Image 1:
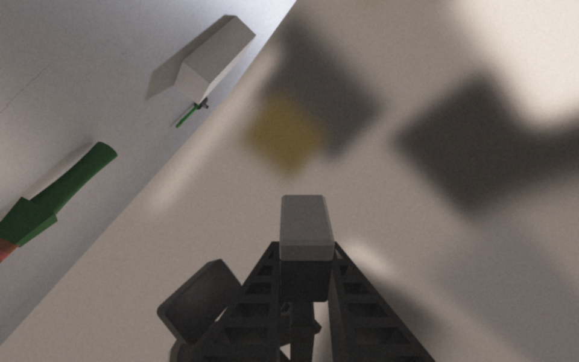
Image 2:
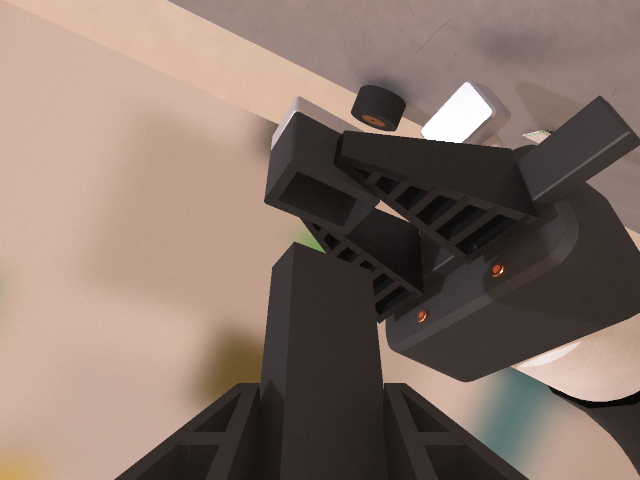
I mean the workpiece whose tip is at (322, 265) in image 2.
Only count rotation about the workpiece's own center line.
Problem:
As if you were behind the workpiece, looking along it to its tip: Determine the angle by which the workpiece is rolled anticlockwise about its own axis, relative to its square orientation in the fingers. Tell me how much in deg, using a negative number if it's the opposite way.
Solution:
-31

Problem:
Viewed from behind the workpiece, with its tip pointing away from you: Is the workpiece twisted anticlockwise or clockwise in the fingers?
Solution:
Clockwise

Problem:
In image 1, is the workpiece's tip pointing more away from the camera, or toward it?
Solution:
Toward
